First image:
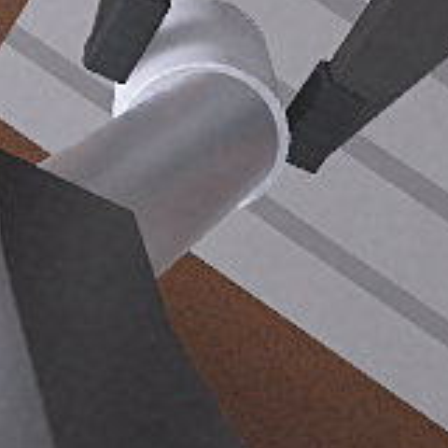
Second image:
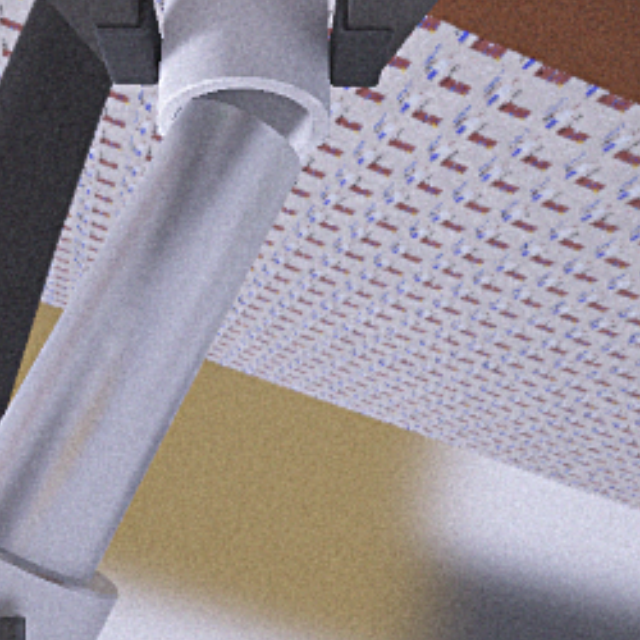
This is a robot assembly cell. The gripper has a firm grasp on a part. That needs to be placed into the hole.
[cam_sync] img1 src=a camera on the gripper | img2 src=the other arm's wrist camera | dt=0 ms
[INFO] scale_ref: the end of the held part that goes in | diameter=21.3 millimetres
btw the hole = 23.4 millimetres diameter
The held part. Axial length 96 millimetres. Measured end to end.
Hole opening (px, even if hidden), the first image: (200, 143)
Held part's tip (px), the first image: (212, 136)
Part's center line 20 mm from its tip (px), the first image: (165, 171)
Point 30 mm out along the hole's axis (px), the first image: (211, 235)
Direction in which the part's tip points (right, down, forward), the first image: [0.53, -0.28, 0.80]
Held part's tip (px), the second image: (240, 141)
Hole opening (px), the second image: (243, 128)
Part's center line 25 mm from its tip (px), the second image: (166, 278)
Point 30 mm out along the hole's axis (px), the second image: (239, 302)
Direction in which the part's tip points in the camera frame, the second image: [0.44, -0.86, 0.25]
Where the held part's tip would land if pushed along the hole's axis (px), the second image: (241, 115)
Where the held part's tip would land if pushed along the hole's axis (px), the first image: (210, 124)
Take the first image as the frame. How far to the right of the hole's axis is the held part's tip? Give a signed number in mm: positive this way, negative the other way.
2.0
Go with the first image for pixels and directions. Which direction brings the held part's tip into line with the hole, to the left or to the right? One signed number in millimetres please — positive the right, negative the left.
-2.0
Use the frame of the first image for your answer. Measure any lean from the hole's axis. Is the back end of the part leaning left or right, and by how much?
Left, 22°
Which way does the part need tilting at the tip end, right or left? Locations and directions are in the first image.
Left
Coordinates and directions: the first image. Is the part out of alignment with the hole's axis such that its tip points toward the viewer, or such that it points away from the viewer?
Away
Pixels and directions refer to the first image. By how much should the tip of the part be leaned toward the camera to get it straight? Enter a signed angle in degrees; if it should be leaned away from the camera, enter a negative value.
13°
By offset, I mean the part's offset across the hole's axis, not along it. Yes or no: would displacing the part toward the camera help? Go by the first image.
No
